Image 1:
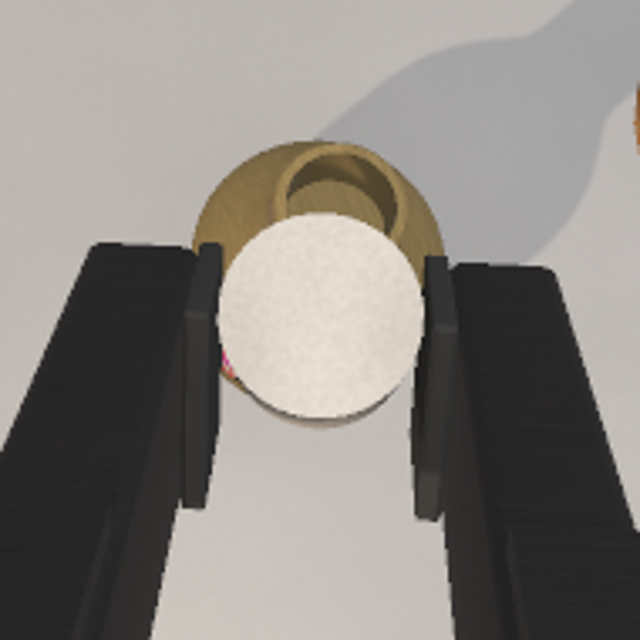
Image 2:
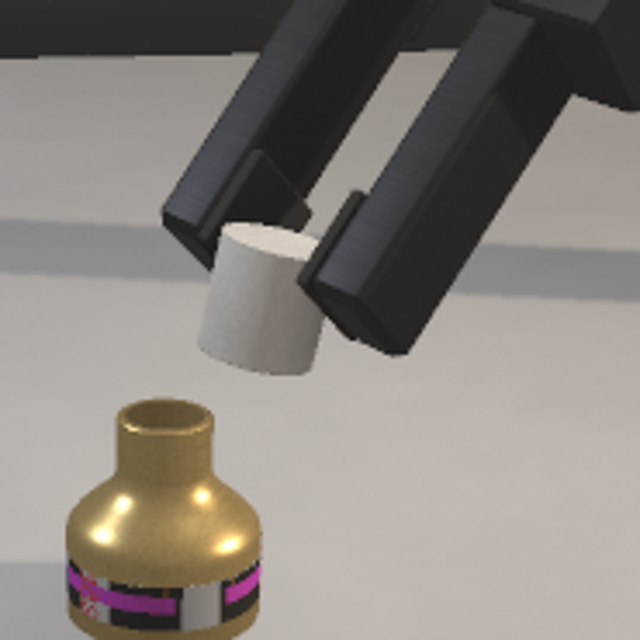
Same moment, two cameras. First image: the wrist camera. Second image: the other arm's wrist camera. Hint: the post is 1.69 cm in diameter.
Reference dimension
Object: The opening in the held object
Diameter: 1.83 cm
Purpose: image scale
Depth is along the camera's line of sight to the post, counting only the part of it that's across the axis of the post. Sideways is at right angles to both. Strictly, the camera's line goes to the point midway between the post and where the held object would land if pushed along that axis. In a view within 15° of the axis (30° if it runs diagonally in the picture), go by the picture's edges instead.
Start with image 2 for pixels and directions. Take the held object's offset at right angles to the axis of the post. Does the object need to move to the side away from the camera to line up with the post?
No

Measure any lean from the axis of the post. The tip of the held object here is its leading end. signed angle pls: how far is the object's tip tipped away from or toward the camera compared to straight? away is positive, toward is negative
-3°

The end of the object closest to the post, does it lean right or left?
It leans left.

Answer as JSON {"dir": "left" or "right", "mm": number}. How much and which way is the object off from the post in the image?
{"dir": "right", "mm": 15.3}
